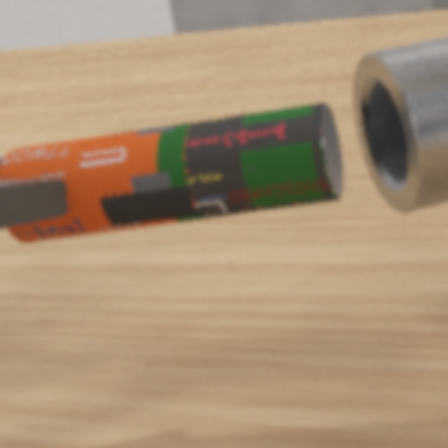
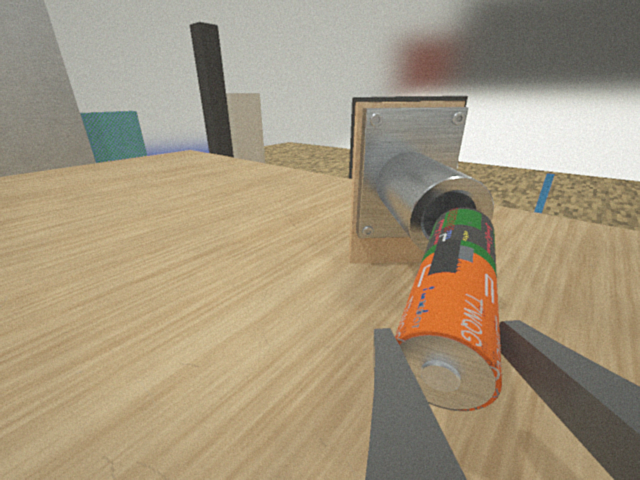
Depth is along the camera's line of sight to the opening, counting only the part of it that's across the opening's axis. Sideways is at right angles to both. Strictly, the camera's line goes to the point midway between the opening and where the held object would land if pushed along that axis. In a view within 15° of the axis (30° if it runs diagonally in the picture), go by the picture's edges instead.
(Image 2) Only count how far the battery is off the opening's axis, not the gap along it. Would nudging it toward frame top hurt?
No
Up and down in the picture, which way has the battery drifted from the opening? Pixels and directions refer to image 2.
Down
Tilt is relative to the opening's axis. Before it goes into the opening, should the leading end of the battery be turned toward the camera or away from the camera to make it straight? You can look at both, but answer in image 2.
toward
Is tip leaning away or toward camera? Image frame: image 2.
away
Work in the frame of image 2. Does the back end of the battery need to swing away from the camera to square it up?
Yes
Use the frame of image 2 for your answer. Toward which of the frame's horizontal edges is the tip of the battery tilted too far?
Toward the top edge
